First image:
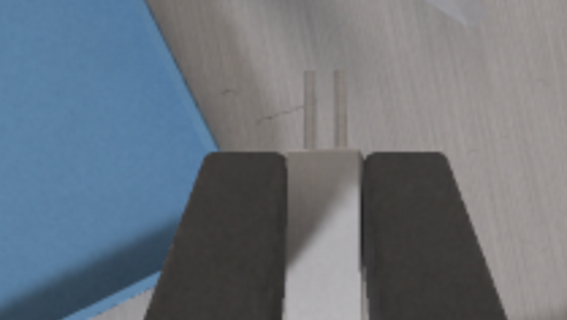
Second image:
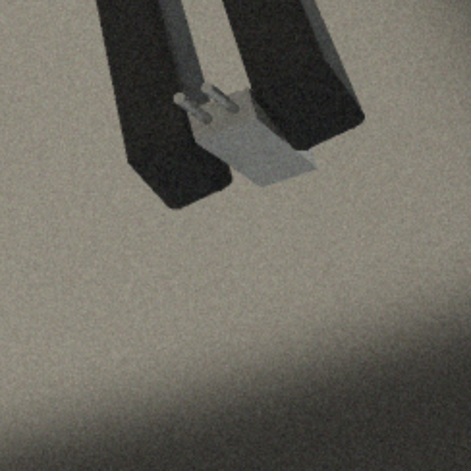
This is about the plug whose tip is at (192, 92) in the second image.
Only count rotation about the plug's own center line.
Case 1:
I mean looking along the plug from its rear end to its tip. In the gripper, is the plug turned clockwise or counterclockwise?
counterclockwise
